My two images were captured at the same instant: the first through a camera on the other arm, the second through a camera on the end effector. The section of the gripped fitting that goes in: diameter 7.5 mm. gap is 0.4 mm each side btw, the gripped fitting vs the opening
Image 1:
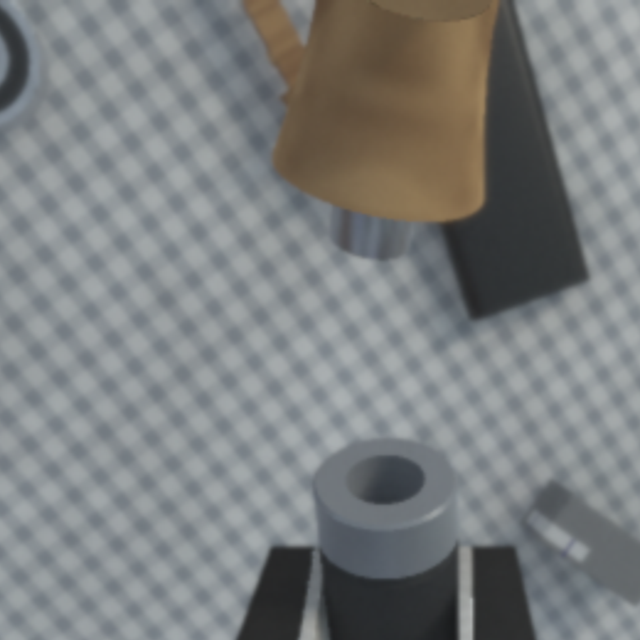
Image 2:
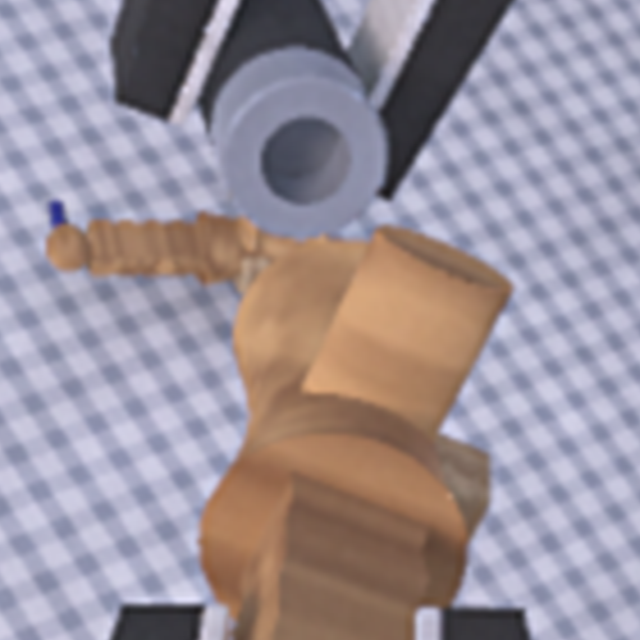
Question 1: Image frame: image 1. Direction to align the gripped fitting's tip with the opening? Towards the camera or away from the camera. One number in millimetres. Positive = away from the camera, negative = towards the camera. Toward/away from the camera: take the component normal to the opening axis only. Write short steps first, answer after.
Image 1: tip at (368, 242), opening at (385, 479)
Image 2: tip at (352, 312), opening at (305, 161)
Let g be the gap along the axis, d the offset away from image 1's camera, and s the offset to the right in image 1
s ≈ -0.3 mm
In image 1 it looks 21.1 mm out along the axis: 0.78 g + 0.62 d = 21.1
In image 2 it looks -1.1 mm across the axis (right is positive): -0.63 d - 0.77 s = -1.1
Solving: g = 25.4 mm, d = 2.1 mm
Final answer: -2.1
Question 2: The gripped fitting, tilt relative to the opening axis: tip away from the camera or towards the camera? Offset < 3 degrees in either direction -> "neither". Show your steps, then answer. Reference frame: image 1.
If it were straight, the gripped fitting would be seen about 63° from end-on
It's seen about 67° from end-on
Its back end leans 67 - 63 = 4° away from the camera, so its tip points towards the camera
Final answer: towards
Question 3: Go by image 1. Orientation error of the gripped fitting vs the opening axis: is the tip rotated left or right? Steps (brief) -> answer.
Tip at (368, 242)
10 mm back along its center line: (386, 129)
If it were straight, that would be at (361, 130)
The difference has a component of 25.0 px right
At about 12.02 px/mm, that's 25.0 / 12.02 = 2.1 mm
Its back end leans asin(2.1 / 10) = 12° that way, so its tip points left
Final answer: left
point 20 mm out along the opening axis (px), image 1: (375, 306)
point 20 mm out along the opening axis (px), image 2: (345, 260)
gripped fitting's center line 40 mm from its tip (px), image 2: (330, 588)
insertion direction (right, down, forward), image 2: [-0.22, -0.63, 0.75]
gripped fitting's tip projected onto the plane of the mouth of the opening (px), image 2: (301, 183)
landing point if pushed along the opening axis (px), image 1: (381, 467)
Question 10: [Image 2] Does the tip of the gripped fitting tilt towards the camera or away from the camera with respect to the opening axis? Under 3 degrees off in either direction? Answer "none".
away
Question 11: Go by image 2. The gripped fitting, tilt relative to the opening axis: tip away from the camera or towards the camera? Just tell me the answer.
away
